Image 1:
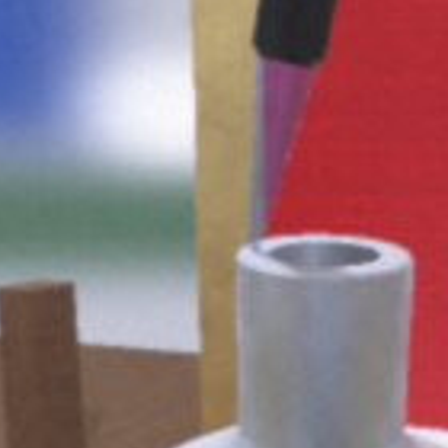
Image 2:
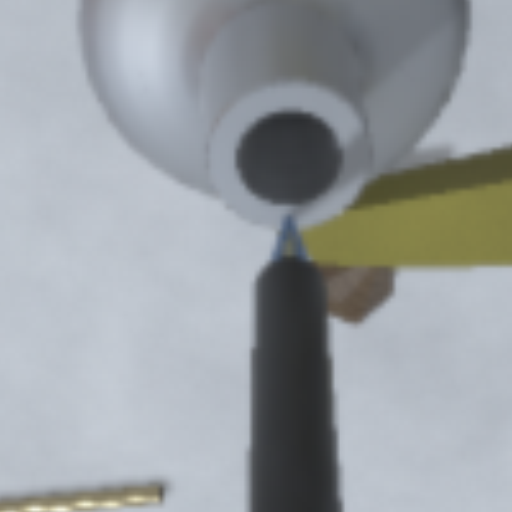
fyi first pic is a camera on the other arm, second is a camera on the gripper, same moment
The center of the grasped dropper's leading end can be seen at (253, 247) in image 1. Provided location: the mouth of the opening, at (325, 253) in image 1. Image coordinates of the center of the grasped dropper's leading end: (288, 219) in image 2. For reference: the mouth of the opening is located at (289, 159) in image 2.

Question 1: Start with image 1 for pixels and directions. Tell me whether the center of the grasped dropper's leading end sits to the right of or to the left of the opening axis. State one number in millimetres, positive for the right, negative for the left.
-8
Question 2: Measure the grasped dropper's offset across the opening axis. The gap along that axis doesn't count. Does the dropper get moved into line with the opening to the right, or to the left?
right
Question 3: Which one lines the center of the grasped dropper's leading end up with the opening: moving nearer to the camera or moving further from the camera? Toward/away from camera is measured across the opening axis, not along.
nearer
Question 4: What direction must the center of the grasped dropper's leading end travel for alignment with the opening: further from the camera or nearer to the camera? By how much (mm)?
1 mm nearer
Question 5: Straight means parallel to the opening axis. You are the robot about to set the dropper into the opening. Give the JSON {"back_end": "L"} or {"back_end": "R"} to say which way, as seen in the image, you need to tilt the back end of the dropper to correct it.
{"back_end": "L"}
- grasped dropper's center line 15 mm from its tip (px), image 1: (280, 100)
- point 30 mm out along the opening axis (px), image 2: (306, 314)
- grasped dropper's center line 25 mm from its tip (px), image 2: (290, 312)
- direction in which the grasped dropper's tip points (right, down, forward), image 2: [-0.03, -0.53, 0.85]
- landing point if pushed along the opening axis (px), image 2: (288, 218)
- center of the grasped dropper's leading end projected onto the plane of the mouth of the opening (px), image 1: (253, 249)
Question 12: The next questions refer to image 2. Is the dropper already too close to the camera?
No
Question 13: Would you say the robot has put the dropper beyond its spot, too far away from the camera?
Yes
